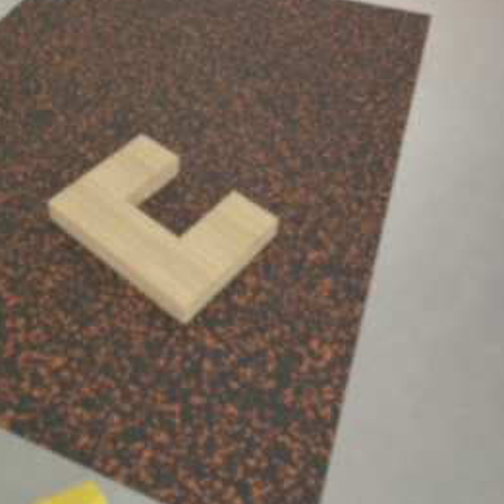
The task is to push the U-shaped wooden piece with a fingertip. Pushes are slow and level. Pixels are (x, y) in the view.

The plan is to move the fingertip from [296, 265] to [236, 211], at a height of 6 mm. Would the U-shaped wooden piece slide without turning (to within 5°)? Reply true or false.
false
